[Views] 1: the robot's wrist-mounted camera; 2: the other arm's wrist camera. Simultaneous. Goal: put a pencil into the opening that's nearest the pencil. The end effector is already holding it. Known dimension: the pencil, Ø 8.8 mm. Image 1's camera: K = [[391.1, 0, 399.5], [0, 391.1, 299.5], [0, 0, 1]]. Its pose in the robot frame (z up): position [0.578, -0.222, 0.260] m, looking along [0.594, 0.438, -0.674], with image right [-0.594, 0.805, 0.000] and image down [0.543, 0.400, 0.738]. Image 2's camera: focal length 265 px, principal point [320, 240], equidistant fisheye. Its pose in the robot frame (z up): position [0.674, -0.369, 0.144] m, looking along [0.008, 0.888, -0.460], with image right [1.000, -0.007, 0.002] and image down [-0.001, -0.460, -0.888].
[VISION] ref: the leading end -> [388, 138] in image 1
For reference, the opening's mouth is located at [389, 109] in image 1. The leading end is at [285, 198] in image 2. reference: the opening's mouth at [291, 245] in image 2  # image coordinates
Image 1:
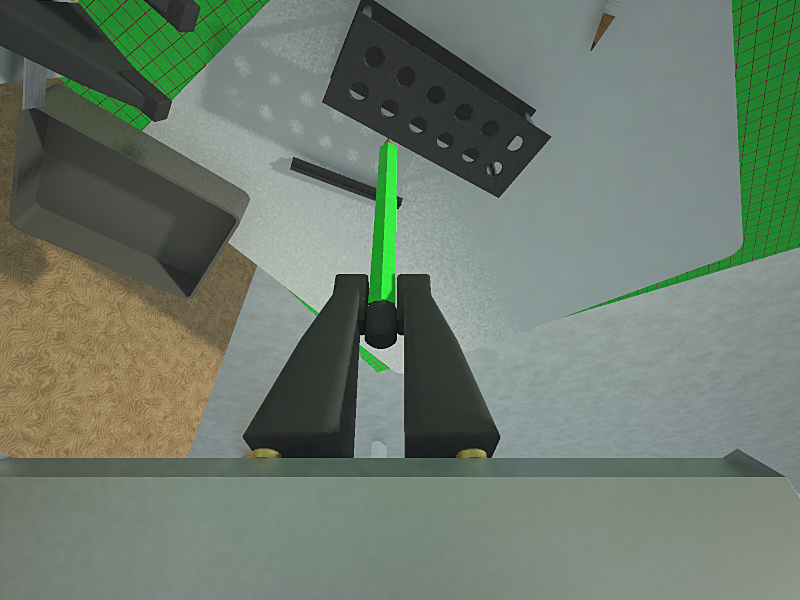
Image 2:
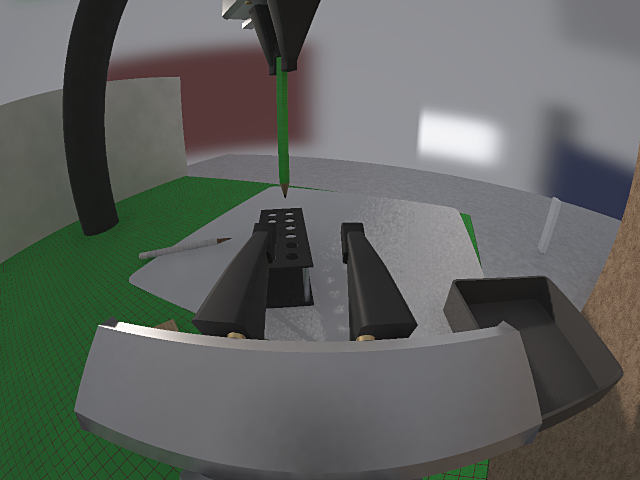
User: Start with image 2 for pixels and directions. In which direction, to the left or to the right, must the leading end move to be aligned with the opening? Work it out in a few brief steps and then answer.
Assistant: Leading end at [285, 198], opening at [291, 245]
Gap along the axis ≈ 41.7 mm
Pushed straight in, it lands at [287, 245]
Its miss has a component of 3.8 px to the left
Scale that way ≈ 1.2 px/mm
Offset = 3.8 / 1.2 = 3.2 mm
Answer: right
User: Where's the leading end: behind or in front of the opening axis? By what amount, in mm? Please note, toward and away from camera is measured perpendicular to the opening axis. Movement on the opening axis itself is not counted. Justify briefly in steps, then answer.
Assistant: Image 2: leading end at [285, 198], opening at [291, 245]
Image 1: leading end at [388, 138], opening at [389, 109]
Let g be the gap along the axis, d the offset away from image 2's camera, and s the offset to the right in image 2
s ≈ -3.2 mm
In image 2 it looks 36.2 mm out along the axis: 0.88 g + 0.47 d = 36.2
In image 1 it looks 0.4 mm across the axis (right is positive): 0.9 d - 0.43 s = 0.4
Solving: g = 41.7 mm, d = -1.1 mm
Answer: 1.1 mm in front
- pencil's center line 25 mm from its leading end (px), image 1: [387, 165]
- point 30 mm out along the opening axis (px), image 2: [289, 211]
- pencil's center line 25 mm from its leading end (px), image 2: [283, 166]
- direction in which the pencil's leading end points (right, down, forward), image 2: [0.00, 0.89, 0.46]
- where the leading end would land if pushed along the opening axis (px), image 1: [390, 103]
